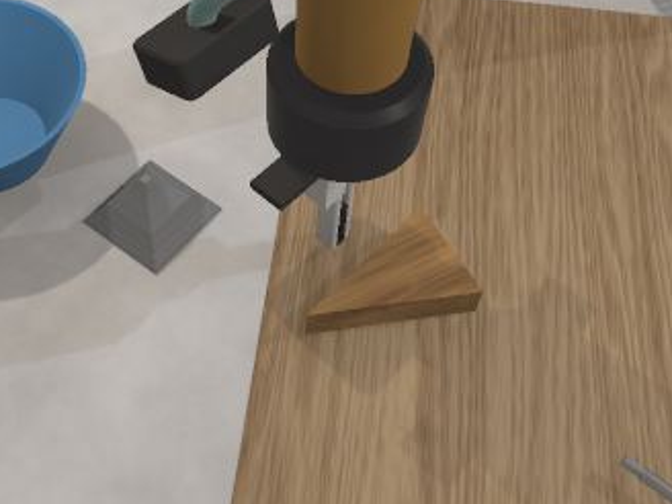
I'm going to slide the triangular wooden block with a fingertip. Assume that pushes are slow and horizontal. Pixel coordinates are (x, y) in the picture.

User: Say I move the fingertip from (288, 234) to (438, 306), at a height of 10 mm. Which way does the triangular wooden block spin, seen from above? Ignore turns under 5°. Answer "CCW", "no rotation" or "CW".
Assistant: CCW
